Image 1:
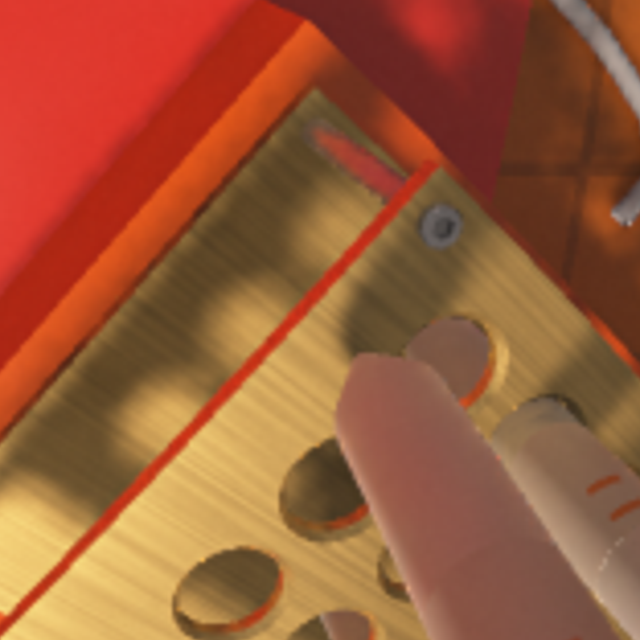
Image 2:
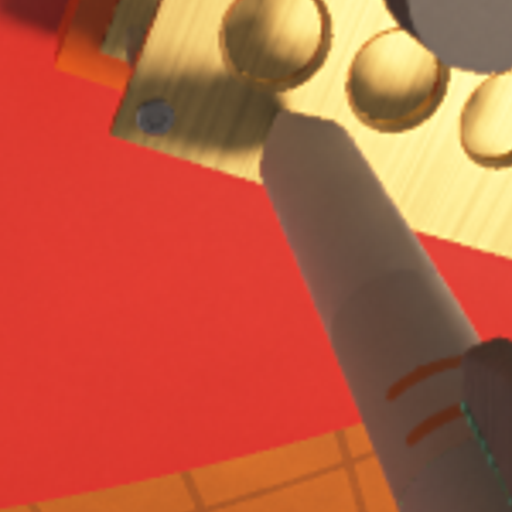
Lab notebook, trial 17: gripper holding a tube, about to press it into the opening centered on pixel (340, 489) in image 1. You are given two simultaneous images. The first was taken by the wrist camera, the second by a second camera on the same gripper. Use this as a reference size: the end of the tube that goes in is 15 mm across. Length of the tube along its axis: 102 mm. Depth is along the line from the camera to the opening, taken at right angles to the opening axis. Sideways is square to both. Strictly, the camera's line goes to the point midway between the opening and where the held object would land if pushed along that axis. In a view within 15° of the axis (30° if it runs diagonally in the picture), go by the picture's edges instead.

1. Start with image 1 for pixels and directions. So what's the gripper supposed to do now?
Swing the tube's tail end 5.3° right and 4.4° to the far side, pivoting on its tip. Move the tube 0.013 m left and 0.015 m to the far side. Then push it straight in.
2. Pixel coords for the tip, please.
(364, 364)
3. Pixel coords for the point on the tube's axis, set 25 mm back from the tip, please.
(421, 463)
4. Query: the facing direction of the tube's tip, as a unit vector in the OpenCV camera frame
[-0.07, -0.38, 0.92]
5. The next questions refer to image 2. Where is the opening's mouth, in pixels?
(398, 81)
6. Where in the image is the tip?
(285, 120)
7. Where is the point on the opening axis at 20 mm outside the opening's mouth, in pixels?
(445, 125)
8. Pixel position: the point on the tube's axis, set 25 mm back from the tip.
(330, 203)
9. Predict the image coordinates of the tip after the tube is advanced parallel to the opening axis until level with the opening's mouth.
(285, 119)
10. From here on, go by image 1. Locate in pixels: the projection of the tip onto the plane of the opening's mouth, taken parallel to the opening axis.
(363, 363)
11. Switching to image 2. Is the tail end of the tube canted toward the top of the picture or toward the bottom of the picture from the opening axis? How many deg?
6.6° down
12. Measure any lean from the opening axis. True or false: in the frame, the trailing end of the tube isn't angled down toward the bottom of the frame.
False
